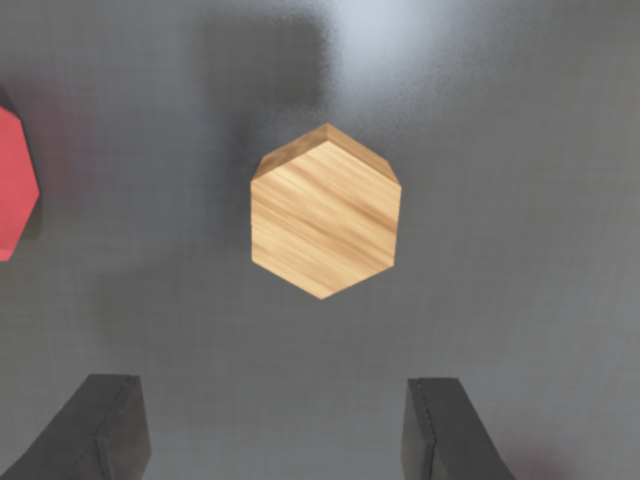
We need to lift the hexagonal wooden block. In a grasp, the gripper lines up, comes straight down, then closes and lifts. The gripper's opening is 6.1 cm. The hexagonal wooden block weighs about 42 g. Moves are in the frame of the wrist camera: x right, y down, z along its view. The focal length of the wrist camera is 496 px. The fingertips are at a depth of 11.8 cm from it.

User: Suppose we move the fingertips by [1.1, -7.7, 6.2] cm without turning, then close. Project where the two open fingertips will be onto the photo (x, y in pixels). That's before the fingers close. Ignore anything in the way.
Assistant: [238, 143] and [405, 145]

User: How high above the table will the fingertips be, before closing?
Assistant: 0.7 cm

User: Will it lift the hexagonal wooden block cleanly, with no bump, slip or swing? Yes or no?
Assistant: Yes
